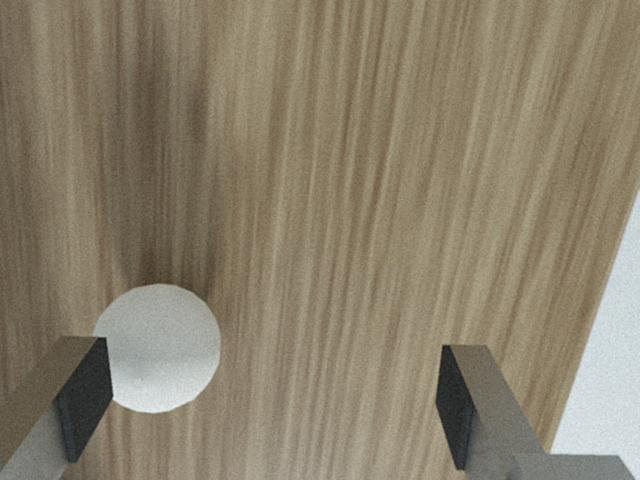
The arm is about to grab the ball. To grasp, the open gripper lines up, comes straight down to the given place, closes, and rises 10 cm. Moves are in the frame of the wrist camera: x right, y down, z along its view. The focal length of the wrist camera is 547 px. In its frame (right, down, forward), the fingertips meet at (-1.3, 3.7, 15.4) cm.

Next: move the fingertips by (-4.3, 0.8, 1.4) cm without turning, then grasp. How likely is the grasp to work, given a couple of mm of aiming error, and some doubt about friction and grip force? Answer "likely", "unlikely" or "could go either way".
unlikely

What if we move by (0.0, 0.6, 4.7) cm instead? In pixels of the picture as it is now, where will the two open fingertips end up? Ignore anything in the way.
(160, 352) and (410, 357)

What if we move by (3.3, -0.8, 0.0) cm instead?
(230, 338) and (556, 345)

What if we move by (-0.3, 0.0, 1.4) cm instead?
(119, 356) and (419, 363)

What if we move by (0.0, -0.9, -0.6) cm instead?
(103, 339) and (442, 346)

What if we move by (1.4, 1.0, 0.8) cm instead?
(169, 393) and (479, 399)
